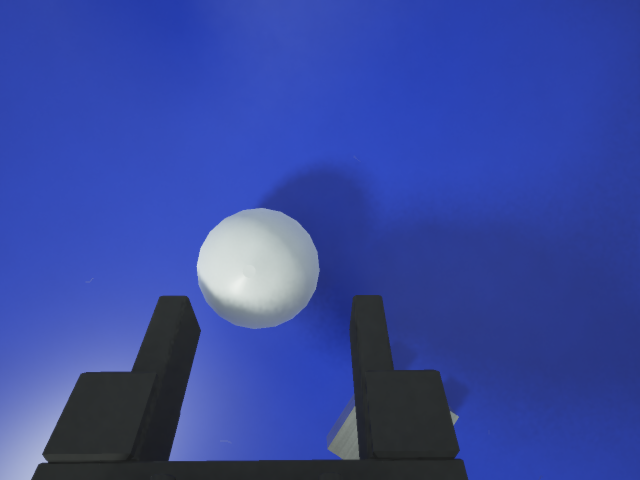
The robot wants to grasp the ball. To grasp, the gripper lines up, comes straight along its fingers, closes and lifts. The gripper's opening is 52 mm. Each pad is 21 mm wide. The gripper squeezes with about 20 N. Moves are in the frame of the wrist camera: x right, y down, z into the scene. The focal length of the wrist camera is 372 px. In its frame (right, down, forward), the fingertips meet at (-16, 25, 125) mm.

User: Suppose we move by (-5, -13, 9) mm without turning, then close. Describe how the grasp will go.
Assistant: It's held firmly, and lifts cleanly.

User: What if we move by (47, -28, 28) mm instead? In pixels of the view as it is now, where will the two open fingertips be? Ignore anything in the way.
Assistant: (332, 232) and (459, 232)
